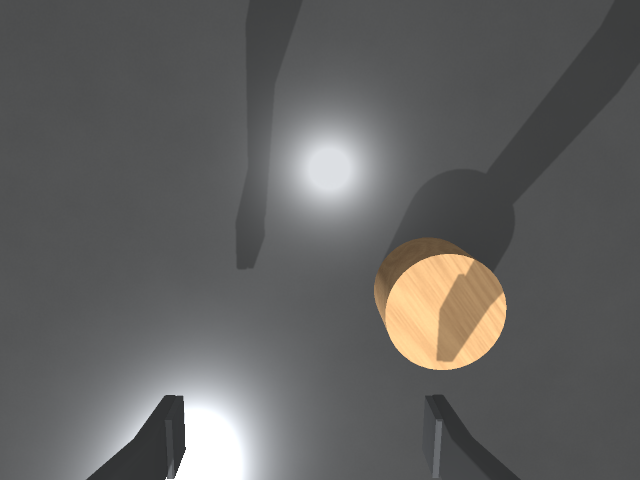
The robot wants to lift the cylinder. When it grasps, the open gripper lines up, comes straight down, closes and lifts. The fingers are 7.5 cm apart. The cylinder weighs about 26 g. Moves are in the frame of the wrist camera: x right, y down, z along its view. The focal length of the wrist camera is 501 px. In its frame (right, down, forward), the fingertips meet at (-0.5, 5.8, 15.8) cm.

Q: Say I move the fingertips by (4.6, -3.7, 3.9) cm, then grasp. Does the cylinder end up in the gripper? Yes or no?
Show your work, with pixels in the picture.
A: Open fingertips: (328, 292) and (518, 292)
Their height above the table: 0.8 cm
Way in: clear.
The fingers overlap it by 2.2 cm from their tips.
Width at the pads: 4.1 cm
Once gripped, the pads press on it head-on.
Weight: about 26 g
Center of mass: (435, 300), 0.1 cm horizontally from the middle of where it's gripped
The pads can hold that.
Answer: Yes

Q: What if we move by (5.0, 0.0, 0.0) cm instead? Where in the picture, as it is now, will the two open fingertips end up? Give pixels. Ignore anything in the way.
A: (345, 422) and (581, 422)
